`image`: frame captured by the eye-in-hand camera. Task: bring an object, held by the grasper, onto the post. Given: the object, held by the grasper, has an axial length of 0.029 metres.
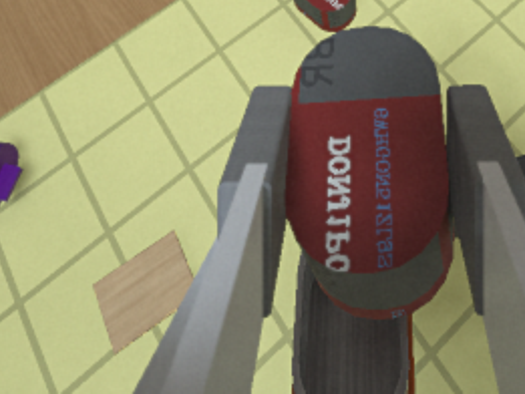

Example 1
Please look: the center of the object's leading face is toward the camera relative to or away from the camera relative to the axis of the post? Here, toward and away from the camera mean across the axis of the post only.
Away

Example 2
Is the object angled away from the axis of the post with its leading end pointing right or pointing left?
Right
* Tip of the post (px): (350, 315)
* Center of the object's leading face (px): (380, 191)
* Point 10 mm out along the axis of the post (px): (348, 300)
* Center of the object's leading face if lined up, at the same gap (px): (345, 274)
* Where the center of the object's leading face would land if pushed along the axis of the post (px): (381, 237)
